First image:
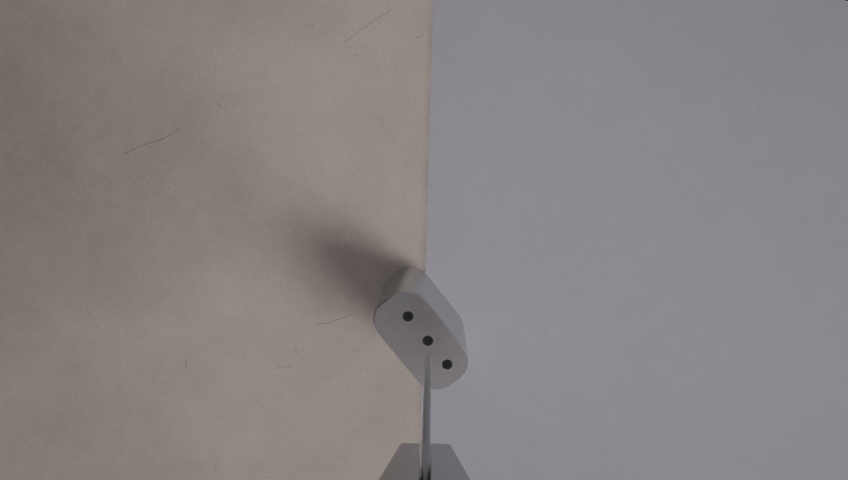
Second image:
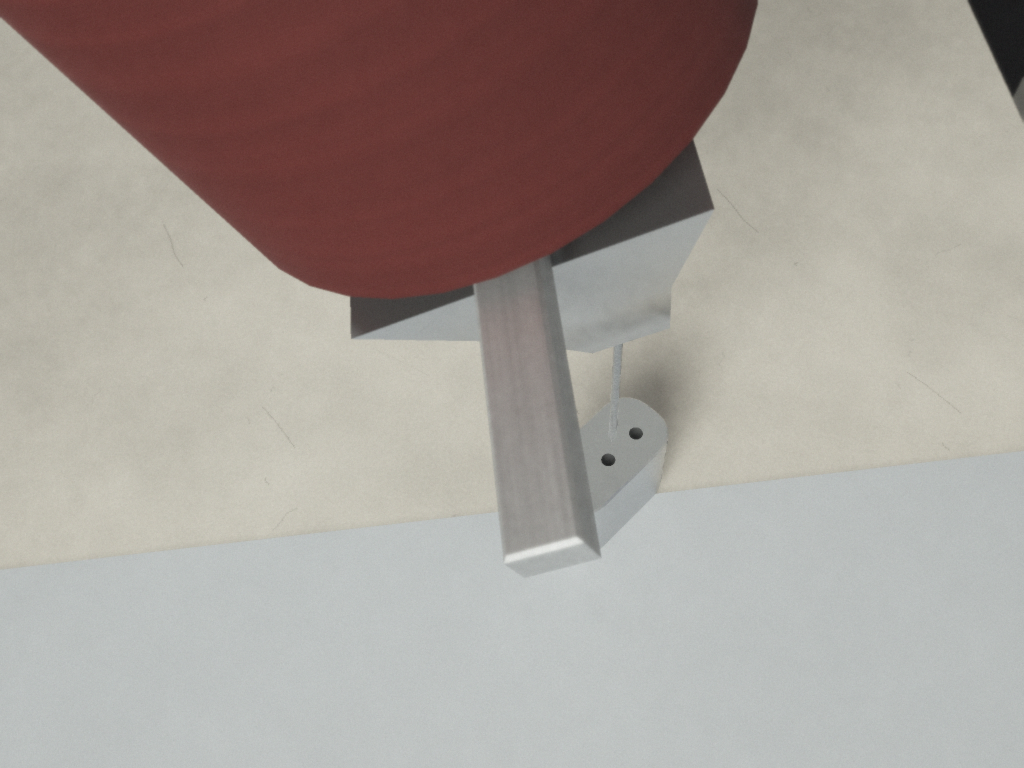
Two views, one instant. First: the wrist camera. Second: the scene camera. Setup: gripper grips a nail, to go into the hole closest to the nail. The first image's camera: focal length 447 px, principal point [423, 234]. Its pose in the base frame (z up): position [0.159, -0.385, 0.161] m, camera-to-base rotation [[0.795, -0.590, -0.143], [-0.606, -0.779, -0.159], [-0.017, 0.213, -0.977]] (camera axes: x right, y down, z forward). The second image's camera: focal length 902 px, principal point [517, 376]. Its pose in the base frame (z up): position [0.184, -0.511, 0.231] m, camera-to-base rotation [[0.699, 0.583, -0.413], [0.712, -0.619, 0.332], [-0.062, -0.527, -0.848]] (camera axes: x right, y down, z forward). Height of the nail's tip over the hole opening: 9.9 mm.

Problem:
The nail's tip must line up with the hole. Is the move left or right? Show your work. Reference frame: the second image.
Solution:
Tip at [612, 441], hole at [608, 459]
Gap along the axis ≈ 9.9 mm
Pushed straight in, it lands at [611, 460]
Its miss has a component of 2.8 px right
Scale that way ≈ 4.09 px/mm
Offset = 2.8 / 4.09 = 0.7 mm
Final answer: left
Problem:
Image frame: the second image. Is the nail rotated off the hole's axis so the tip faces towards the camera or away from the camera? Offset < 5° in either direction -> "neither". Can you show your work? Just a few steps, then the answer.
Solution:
If it were straight, the nail would be seen about 28° from end-on
It's seen about 28° from end-on
Its back end leans 28 - 28 = 0°
Final answer: neither
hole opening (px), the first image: [427, 340]
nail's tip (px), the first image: [428, 353]
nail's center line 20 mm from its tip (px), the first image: [427, 391]
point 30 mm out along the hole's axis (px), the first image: [426, 394]
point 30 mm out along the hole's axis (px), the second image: [611, 398]
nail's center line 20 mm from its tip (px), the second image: [614, 398]
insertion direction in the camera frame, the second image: [0.06, 0.53, 0.85]
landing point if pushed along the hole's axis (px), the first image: [428, 338]
